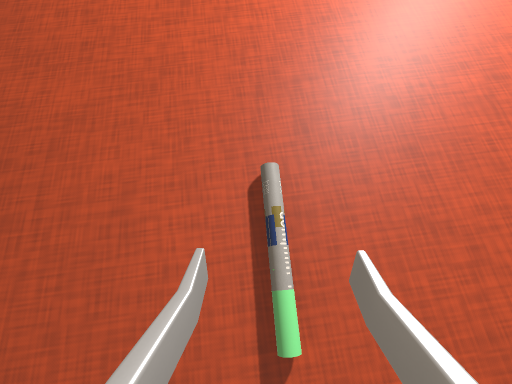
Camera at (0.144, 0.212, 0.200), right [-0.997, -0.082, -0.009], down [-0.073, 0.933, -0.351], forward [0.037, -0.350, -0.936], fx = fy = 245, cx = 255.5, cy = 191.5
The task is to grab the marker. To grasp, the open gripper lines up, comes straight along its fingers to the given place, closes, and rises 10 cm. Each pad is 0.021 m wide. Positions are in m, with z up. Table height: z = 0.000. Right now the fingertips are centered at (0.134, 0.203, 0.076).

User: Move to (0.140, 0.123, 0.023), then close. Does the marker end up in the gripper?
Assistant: No

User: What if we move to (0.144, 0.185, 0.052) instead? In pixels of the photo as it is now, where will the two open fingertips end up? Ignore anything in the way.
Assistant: (202, 235) and (319, 237)

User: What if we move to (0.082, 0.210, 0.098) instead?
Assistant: (326, 290) and (511, 294)
